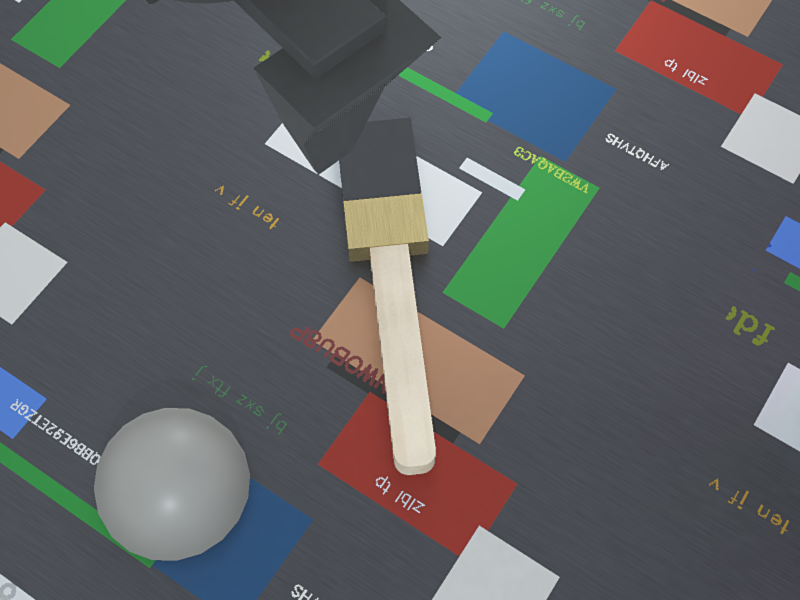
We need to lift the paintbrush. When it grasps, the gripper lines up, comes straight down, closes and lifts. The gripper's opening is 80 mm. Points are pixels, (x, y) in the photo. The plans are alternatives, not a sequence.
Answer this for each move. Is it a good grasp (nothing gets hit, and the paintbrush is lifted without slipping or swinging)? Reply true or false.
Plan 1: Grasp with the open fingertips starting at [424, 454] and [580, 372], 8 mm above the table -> false
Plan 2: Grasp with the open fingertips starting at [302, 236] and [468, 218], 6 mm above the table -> true
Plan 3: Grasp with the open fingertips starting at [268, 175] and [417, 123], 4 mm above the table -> true
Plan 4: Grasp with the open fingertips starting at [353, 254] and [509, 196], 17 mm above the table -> false
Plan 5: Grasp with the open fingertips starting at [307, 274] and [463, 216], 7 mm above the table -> true
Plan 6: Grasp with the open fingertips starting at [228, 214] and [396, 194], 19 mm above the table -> false
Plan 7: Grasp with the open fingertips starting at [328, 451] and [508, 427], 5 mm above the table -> true
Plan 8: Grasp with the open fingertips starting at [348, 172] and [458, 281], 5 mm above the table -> false
